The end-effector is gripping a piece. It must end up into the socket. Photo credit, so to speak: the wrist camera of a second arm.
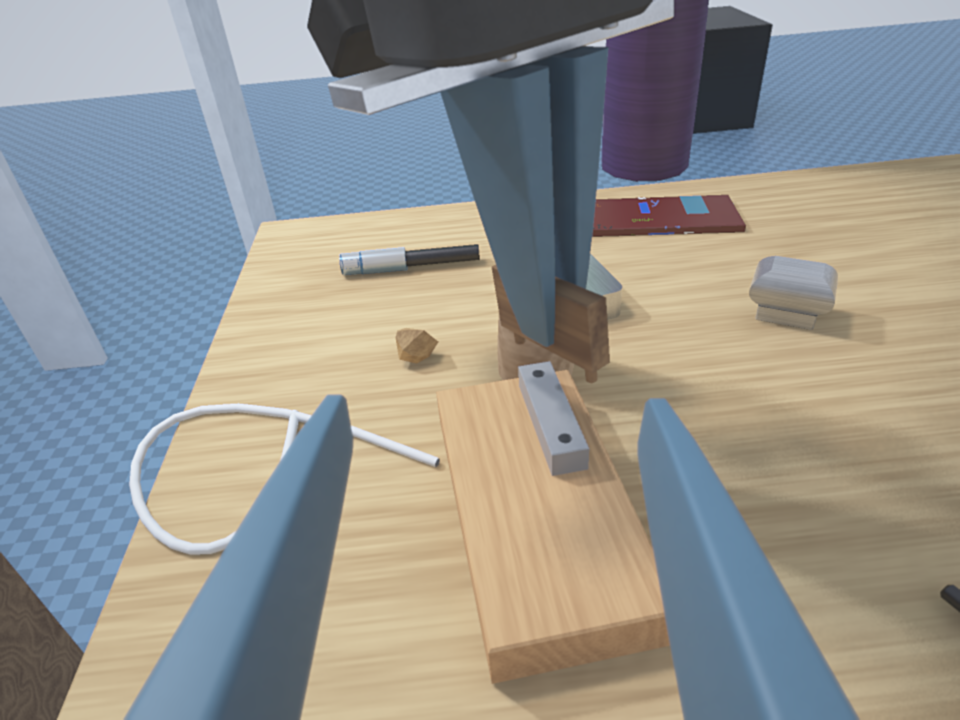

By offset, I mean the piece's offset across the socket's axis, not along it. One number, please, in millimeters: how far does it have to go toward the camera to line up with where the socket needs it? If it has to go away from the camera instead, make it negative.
+2.6 mm
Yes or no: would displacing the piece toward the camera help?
Yes
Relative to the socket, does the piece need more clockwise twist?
Yes.
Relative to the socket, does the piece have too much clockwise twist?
No.
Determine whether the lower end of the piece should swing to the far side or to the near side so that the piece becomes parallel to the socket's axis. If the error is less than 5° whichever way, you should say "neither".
neither
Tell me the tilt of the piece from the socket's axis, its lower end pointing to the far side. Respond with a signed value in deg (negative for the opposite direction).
-3
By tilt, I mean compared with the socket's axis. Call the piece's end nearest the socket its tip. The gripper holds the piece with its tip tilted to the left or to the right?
The tip is tilted to the right.
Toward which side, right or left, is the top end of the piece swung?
left
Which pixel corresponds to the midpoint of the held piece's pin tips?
(554, 360)
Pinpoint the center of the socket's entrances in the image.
(551, 403)
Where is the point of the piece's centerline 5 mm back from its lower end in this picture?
(552, 349)
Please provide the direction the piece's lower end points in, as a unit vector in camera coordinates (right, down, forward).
[0.16, 0.82, 0.55]
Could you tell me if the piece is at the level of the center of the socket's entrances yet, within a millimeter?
no
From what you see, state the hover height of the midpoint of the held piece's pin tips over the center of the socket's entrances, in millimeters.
18.3
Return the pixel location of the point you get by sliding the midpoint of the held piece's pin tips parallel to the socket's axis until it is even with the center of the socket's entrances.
(554, 399)
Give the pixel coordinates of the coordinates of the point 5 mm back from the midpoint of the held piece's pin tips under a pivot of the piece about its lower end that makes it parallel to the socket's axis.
(554, 349)
